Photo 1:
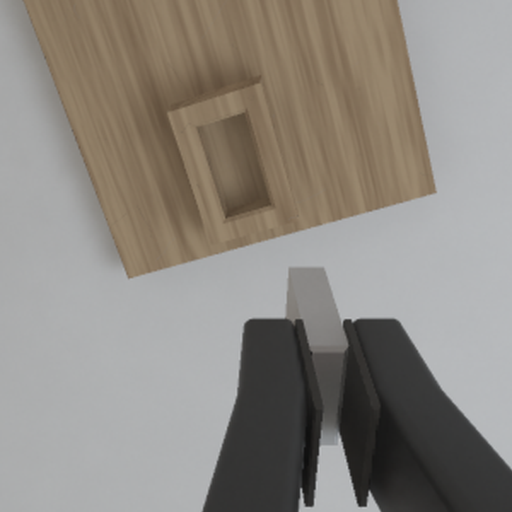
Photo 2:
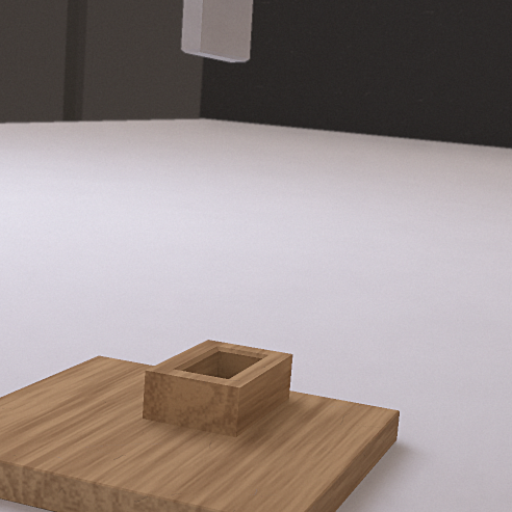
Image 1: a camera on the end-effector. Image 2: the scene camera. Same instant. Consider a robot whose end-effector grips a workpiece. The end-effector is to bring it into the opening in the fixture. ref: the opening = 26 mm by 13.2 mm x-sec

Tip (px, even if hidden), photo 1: (302,311)
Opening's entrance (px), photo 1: (234,167)
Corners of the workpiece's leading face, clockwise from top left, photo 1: (292,269), (319,269), (311,351), (286,351)
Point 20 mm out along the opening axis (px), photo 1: (231,188)
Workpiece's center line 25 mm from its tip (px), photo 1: (319,383)
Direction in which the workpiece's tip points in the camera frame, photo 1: [0.00, -0.52, 0.85]
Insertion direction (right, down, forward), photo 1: [0.08, -0.46, 0.89]
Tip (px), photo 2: (215,57)
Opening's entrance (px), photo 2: (222,361)
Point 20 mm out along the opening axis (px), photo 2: (228,286)
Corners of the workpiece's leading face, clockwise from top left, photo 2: (185,52), (199,52), (245,61), (230,62)
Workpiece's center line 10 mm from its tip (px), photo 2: (218,18)
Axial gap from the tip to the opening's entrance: 77.3 mm
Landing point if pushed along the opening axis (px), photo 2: (196,344)
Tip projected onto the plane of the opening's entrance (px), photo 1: (292,194)

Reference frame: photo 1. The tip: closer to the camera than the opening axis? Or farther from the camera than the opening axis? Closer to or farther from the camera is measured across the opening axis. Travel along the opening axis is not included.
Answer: Farther

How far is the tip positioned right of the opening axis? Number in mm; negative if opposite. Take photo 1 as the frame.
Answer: 15.6

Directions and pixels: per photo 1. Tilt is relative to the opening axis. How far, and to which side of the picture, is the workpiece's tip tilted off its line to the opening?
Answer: 5° to the left

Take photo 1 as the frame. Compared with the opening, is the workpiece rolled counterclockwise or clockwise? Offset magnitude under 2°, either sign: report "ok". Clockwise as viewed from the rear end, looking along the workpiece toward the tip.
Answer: Clockwise

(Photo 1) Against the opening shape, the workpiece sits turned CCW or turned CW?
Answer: CW

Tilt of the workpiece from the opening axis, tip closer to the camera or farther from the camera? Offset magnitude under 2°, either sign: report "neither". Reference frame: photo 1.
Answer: Closer

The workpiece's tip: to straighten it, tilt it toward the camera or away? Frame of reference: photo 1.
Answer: Away, by 4°.

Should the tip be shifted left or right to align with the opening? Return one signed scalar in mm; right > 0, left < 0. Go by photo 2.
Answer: 7.3

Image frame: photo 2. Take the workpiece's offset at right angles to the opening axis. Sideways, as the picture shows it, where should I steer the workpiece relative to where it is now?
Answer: Further right
